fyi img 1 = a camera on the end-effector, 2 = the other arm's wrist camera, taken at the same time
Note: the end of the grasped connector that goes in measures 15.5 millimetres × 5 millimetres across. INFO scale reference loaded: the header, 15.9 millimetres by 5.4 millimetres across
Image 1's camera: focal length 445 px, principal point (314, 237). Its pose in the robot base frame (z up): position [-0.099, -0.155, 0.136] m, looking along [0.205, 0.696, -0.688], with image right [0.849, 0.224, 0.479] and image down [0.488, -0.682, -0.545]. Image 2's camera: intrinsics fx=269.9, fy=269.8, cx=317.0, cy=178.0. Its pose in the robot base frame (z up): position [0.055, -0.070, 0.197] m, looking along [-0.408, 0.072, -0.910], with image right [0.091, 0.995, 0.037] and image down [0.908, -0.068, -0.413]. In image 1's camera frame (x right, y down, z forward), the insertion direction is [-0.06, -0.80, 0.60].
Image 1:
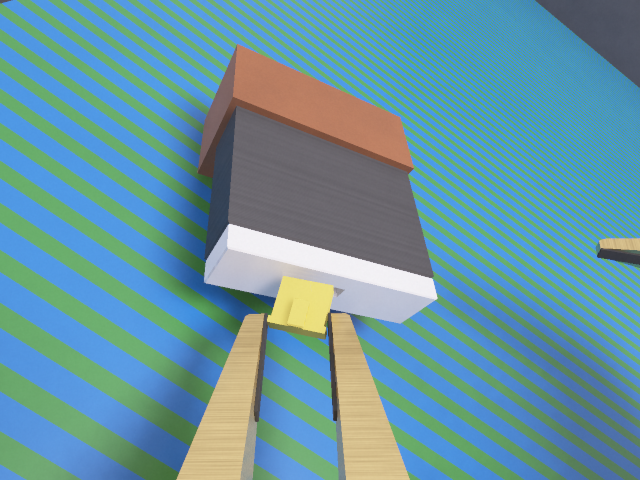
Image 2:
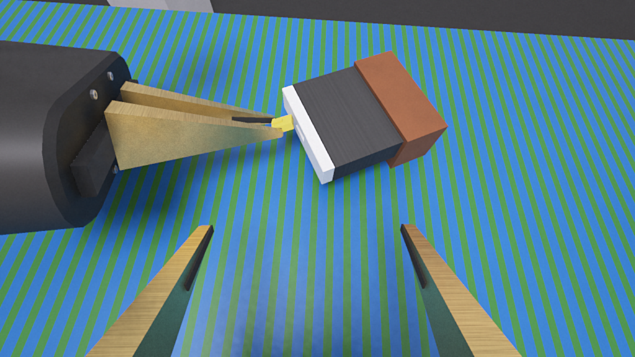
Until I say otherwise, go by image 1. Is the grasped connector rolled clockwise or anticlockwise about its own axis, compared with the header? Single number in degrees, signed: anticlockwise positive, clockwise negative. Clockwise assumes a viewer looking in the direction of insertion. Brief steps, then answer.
Across its leading end, its midline runs from (284, 278) to (333, 288)
Matched to the header, that would run from (286, 273) to (330, 293)
So it's rolled about 32° anticlockwise
Final answer: +32
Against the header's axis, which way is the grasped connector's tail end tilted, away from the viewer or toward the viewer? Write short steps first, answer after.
Leading end at (308, 283)
10 mm back along its center line: (300, 314)
If it were straight, that would be at (310, 313)
The difference has a component of 1.6 px away from the viewer
At about 1.58 px/mm, that's 1.6 / 1.58 = 1.0 mm
Its tail end leans asin(1.0 / 10) = 6° that way, so its leading end points toward the viewer
Final answer: away
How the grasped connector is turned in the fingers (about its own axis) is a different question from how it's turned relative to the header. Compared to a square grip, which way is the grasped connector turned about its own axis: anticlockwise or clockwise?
anticlockwise
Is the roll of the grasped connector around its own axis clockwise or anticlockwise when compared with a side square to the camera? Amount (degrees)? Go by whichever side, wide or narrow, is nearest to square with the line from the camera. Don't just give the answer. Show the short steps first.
Across its leading end, its midline runs from (284, 278) to (333, 288)
Square to the camera, that would run from (284, 276) to (333, 290)
So it's rolled about 10° anticlockwise
Final answer: anticlockwise, 10°
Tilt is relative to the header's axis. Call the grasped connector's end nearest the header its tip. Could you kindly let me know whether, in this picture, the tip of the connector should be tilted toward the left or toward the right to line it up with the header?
The tip should be tilted toward the left.
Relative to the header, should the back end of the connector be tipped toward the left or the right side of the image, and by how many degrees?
Toward the right side, 17 degrees
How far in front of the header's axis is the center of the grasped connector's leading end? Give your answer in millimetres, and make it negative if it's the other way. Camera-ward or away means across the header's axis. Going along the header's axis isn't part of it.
+8.0
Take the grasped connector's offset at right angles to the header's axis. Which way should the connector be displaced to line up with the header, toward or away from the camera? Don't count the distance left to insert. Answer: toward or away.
away
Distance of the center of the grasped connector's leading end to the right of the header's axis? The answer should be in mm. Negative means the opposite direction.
-3.3
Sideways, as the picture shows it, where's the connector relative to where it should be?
Too far left
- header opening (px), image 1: (319, 288)
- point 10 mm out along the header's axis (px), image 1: (321, 317)
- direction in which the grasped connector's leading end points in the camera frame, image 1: [0.23, -0.84, 0.49]
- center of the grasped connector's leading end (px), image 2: (292, 121)
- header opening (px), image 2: (299, 131)
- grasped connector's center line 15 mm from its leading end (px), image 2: (273, 127)
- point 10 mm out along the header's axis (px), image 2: (287, 135)
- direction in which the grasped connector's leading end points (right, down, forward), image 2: [0.96, -0.27, -0.10]
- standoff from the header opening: 2.5 mm
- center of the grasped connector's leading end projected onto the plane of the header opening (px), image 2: (295, 120)
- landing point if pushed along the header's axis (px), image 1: (308, 276)
